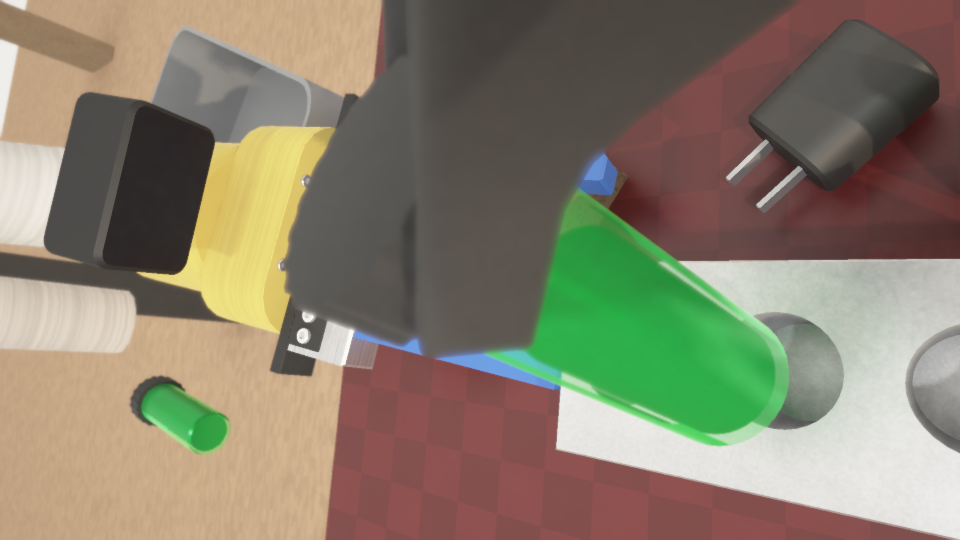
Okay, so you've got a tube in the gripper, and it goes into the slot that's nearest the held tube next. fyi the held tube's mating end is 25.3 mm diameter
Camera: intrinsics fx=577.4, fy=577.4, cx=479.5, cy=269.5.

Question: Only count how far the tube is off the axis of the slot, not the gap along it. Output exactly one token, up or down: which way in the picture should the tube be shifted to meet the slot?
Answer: up
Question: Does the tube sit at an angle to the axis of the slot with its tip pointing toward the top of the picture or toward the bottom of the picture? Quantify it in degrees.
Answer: 16° down
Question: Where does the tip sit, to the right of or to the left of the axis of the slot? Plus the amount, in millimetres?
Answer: 3.5 mm left
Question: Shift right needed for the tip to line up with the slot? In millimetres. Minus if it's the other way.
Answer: 3.5
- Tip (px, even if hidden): (720, 378)
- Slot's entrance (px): (775, 369)
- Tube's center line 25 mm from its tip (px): (644, 335)
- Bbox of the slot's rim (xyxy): [716, 312, 843, 429]
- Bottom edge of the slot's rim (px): (781, 429)
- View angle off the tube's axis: 31°
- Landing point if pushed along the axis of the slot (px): (759, 378)
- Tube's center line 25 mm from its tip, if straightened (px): (671, 377)
